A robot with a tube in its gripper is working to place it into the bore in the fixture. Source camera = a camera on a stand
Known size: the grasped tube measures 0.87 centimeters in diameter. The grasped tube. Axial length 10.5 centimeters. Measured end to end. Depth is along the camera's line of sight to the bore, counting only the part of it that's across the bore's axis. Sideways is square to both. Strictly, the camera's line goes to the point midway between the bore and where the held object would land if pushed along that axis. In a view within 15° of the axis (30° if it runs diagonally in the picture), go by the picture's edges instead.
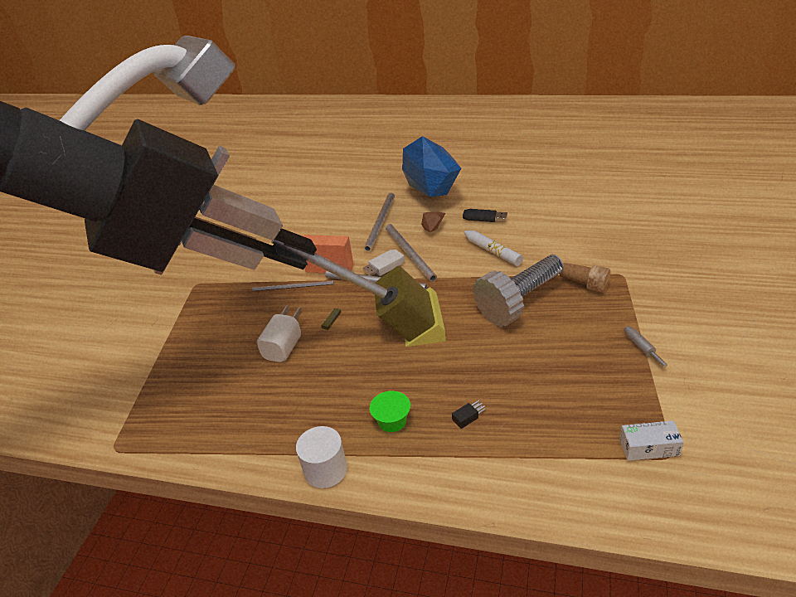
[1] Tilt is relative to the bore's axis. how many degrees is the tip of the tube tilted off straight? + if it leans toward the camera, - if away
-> +6°
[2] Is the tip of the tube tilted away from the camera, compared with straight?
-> No
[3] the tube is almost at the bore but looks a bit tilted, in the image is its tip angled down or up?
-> its tip is angled up.
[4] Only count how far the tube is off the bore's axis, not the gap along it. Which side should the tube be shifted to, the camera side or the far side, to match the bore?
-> The far side, 6.7 mm.
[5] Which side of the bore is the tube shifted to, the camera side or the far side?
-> The camera side, 6.7 mm.
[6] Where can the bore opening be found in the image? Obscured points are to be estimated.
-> (388, 295)
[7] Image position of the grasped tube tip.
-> (384, 293)
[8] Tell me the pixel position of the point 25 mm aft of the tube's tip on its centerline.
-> (359, 281)
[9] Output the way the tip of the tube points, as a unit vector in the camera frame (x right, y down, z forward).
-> [0.81, 0.41, 0.43]
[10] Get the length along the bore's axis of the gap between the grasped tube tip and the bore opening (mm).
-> 8.7 mm
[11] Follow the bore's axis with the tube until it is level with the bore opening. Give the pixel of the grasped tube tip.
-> (390, 299)
